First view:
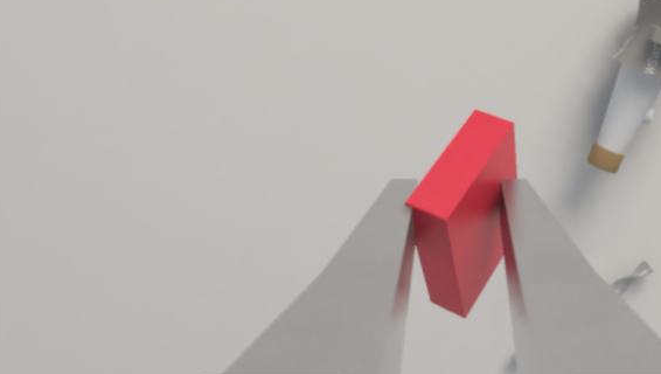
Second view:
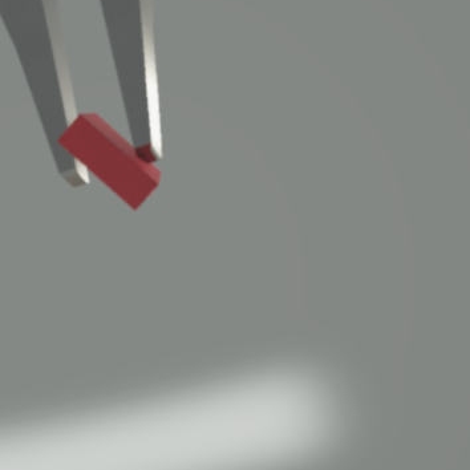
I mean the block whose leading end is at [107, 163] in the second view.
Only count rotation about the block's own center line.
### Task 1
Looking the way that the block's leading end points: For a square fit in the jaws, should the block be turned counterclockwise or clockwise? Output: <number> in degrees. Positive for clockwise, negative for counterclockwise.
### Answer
-30
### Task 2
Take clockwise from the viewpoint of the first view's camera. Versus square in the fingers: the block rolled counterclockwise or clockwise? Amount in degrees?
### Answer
clockwise, 30°
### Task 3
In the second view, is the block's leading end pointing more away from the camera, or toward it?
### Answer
toward
